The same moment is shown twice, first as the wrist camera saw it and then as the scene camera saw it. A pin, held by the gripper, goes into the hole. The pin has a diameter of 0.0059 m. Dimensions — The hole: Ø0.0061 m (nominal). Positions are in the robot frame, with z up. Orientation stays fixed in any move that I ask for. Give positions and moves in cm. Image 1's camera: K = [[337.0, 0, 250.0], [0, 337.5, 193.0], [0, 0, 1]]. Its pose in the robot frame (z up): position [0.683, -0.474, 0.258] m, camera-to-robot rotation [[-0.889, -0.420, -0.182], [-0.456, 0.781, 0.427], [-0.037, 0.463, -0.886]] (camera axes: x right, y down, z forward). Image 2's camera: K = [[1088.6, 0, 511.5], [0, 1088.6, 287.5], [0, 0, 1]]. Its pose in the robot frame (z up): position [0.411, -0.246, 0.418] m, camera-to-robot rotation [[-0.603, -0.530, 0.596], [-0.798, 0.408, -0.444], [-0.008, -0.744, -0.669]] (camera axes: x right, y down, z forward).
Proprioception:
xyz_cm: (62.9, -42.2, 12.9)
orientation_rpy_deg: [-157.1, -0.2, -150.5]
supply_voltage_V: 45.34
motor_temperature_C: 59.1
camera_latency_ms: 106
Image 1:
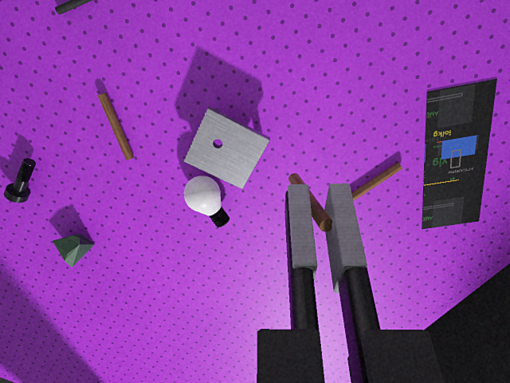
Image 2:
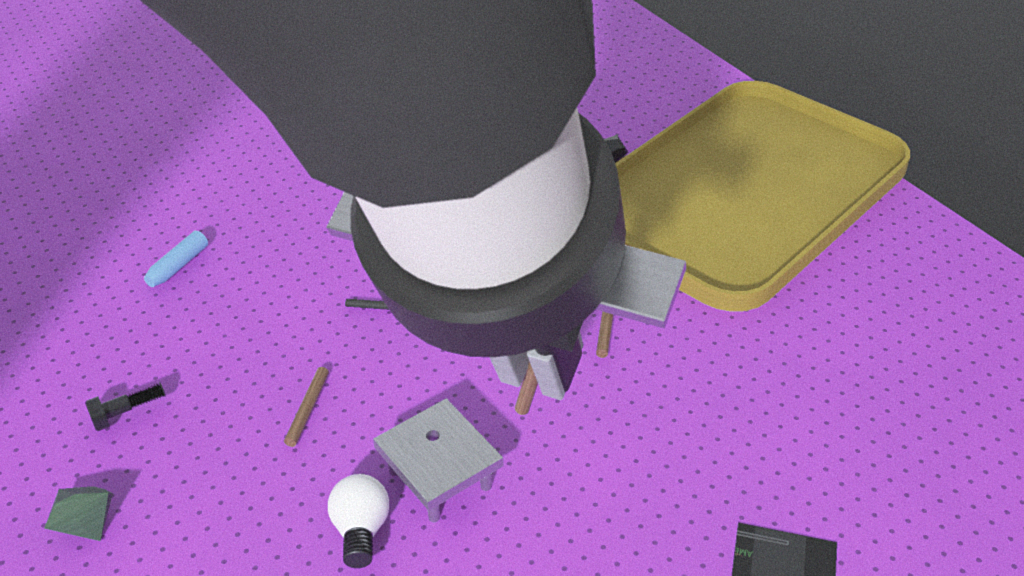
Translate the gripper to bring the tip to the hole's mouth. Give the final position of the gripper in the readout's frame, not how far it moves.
(67.0, -40.5, 8.8)
